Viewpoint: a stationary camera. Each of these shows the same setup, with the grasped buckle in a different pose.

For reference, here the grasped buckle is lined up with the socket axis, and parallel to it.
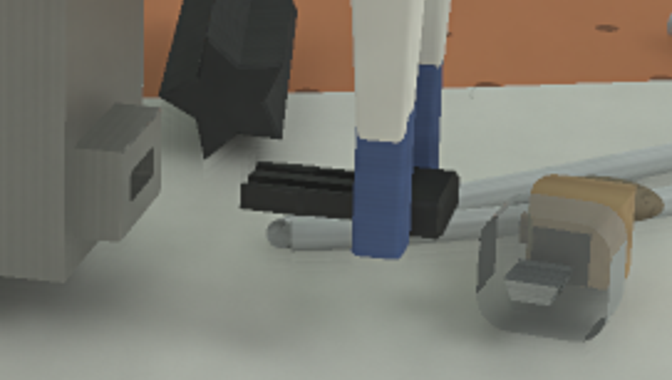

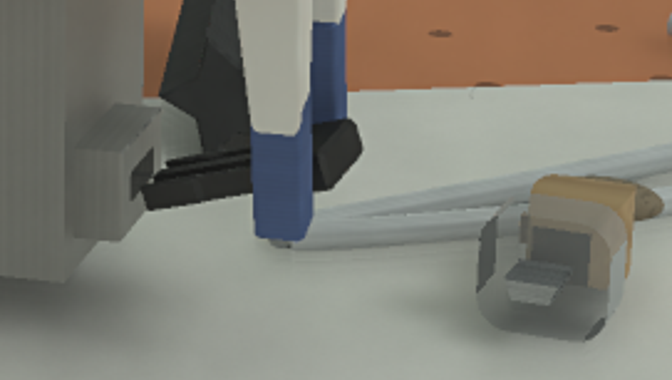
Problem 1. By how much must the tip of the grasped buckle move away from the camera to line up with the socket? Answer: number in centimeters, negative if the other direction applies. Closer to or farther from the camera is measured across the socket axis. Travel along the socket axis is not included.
0.45

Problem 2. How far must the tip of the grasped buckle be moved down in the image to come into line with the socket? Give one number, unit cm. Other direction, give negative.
-0.19

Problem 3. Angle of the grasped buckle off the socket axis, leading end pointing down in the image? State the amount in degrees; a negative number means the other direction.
14

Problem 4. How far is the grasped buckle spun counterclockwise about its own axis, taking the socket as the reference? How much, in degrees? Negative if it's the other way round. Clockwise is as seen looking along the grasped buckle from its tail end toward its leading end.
3
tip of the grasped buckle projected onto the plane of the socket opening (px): [135, 183]

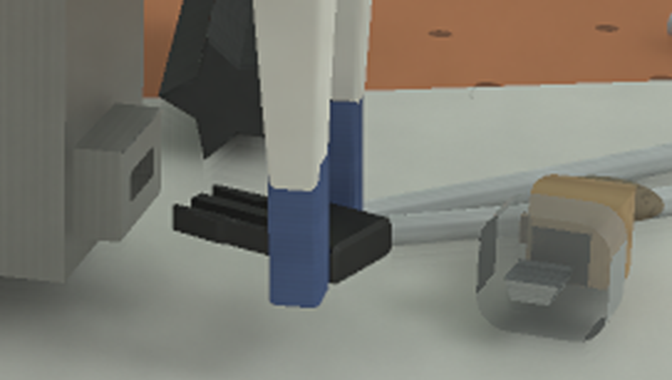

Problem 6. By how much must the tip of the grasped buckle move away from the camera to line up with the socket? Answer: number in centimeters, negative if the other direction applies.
-0.09

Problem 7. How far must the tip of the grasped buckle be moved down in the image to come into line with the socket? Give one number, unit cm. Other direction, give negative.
-0.53

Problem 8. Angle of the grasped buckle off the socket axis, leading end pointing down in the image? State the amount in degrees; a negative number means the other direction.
-7

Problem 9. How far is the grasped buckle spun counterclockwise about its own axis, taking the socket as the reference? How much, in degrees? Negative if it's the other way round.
2
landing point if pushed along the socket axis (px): [140, 201]

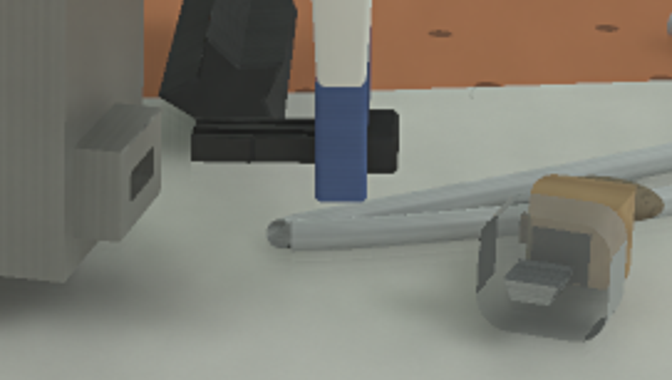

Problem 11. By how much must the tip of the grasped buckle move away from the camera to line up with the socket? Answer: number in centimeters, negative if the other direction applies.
0.25

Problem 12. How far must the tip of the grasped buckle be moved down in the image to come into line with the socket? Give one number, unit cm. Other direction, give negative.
0.77

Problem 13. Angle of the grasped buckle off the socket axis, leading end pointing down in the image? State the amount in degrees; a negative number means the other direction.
5

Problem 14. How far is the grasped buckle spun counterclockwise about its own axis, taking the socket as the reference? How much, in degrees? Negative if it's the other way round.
-2
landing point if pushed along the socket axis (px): [143, 133]

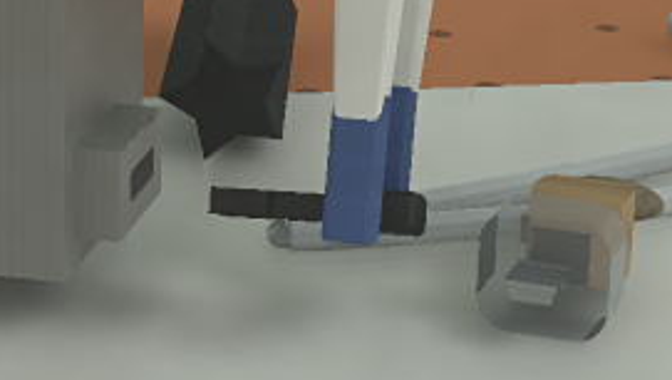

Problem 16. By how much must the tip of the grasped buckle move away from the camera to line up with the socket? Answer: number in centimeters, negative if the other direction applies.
0.24

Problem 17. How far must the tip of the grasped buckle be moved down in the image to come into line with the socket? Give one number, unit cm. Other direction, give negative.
-0.38

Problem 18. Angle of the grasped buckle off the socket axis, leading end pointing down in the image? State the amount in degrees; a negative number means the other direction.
2

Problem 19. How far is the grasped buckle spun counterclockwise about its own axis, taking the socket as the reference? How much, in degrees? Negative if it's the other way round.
-22
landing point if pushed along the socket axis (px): [137, 193]

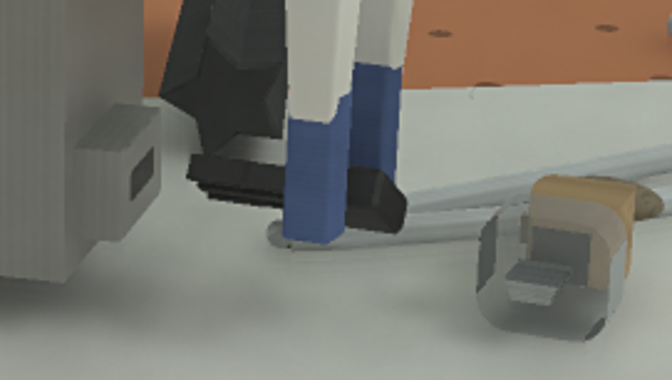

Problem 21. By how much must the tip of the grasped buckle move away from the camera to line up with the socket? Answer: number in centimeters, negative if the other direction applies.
-0.22

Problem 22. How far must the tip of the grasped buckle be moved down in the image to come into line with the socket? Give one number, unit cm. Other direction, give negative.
0.06

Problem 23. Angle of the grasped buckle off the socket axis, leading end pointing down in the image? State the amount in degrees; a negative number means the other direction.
-2

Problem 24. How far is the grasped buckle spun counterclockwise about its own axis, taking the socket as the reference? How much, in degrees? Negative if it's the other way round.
-34
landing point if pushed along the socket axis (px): [145, 171]

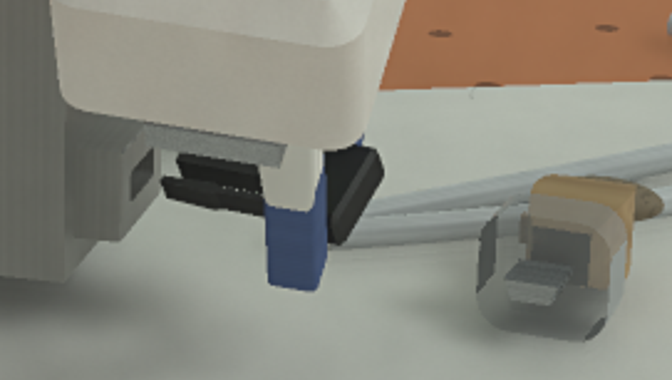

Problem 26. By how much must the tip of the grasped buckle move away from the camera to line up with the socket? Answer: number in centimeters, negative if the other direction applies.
0.39

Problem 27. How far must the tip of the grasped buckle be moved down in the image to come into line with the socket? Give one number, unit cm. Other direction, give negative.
0.28

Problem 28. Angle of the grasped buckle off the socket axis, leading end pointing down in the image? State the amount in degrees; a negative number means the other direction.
-4

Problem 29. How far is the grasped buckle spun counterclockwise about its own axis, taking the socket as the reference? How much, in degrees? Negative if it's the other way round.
29
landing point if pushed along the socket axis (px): [138, 158]

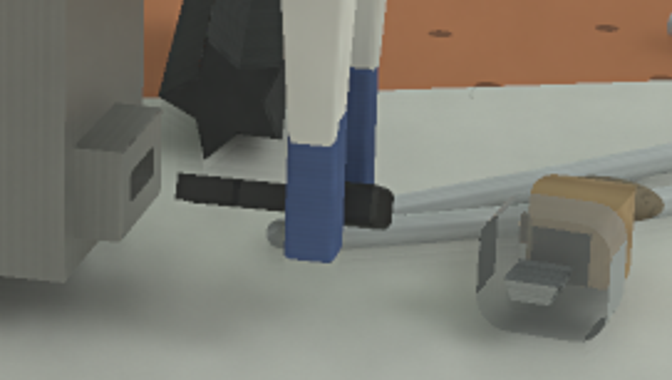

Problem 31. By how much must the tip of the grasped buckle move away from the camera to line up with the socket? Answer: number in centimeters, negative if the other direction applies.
-0.14

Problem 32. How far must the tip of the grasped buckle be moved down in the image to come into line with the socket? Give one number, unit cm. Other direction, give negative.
-0.19

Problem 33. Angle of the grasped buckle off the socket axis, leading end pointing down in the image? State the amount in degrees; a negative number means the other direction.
0

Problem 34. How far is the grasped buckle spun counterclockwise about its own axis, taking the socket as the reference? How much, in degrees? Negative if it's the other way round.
-22
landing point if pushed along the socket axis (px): [143, 183]
